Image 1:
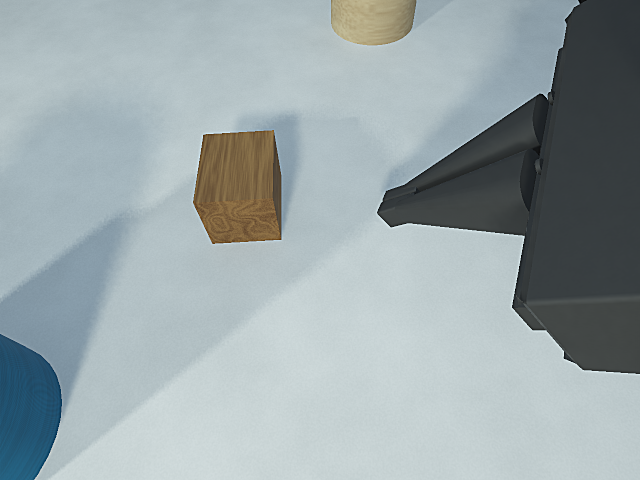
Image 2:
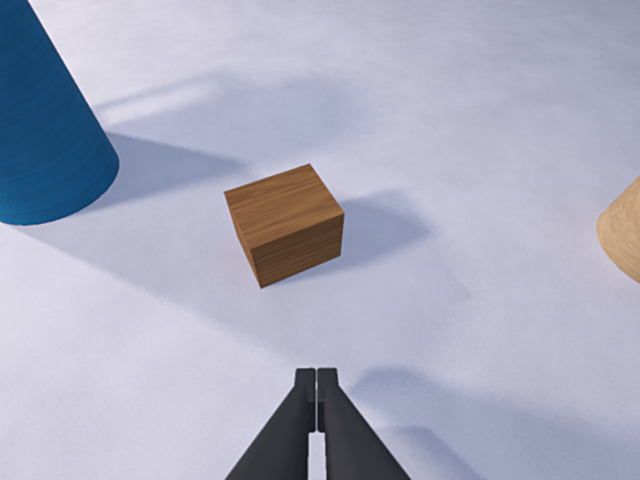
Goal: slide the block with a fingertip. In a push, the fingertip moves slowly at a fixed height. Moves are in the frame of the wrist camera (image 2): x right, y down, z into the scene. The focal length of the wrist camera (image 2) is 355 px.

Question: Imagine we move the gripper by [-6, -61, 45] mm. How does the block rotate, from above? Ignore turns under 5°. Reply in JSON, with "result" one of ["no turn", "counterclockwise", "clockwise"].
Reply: {"result": "counterclockwise"}

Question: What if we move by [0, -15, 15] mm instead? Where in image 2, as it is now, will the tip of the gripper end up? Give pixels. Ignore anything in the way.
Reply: [316, 329]

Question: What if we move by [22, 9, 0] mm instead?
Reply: [375, 407]

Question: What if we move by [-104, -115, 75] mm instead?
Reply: [138, 129]
